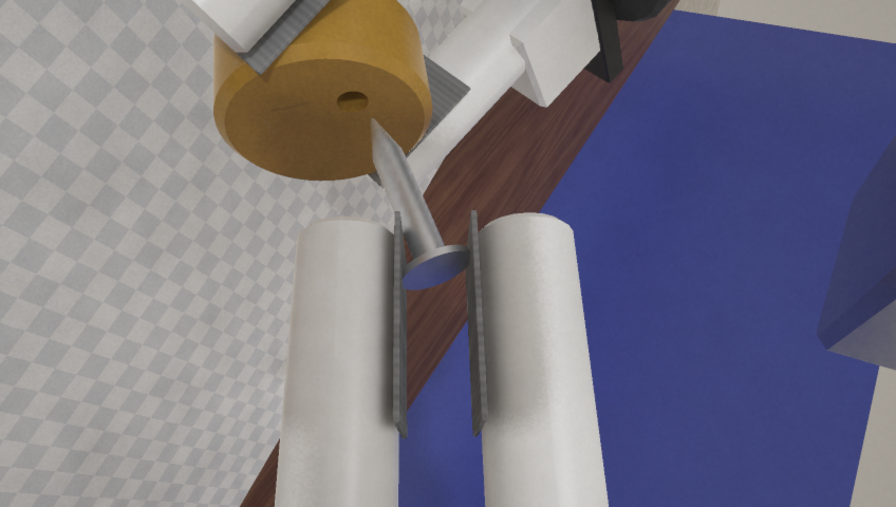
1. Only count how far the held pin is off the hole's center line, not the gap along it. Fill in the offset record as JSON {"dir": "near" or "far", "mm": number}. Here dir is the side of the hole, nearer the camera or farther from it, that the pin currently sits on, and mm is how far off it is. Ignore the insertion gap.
{"dir": "near", "mm": 2.9}
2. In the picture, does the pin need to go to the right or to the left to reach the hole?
It needs to go to the left.
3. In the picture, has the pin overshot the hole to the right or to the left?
It has overshot to the right.
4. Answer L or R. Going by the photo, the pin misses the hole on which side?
R
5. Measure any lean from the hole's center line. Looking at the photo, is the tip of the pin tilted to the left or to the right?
To the left.
